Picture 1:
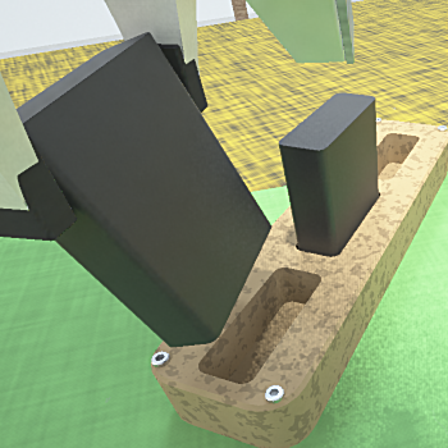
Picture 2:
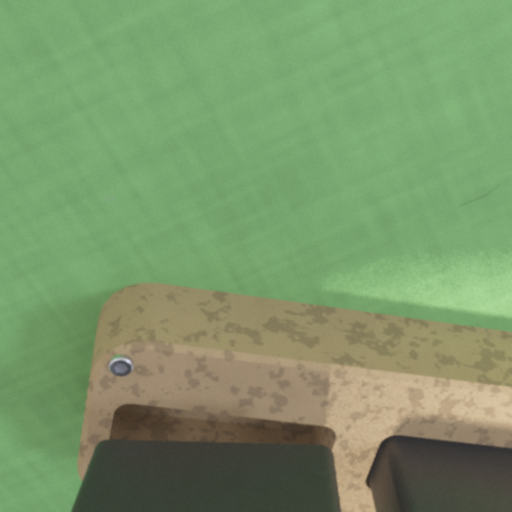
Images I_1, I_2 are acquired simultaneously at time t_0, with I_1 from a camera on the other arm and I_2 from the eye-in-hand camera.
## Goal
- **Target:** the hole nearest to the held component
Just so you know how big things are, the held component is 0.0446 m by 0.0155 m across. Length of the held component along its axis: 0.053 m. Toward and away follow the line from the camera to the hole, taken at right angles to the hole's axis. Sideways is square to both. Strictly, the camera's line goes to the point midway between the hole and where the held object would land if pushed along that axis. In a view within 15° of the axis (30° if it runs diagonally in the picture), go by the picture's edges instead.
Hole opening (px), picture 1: (265, 318)
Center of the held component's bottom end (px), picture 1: (225, 279)
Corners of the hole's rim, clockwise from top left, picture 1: (278, 265), (325, 275), (248, 386), (192, 369)
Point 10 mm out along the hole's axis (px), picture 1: (258, 293)
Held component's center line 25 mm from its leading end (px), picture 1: (164, 204)
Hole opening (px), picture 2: (221, 445)
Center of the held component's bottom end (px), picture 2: (213, 478)
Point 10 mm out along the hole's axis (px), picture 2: (223, 482)
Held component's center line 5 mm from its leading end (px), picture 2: (212, 493)
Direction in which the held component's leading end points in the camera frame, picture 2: [0.03, -0.27, 0.96]
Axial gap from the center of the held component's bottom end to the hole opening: 15.8 mm
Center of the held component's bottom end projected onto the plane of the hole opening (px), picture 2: (212, 419)
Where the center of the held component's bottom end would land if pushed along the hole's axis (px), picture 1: (239, 320)
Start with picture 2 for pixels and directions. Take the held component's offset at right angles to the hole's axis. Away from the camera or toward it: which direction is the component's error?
Toward the camera.
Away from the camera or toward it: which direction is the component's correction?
Away from the camera.
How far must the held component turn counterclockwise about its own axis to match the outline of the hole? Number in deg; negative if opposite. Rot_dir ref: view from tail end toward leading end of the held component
-11
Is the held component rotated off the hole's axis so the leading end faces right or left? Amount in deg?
4 degrees right
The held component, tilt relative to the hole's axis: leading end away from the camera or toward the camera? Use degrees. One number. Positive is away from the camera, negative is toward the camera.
17
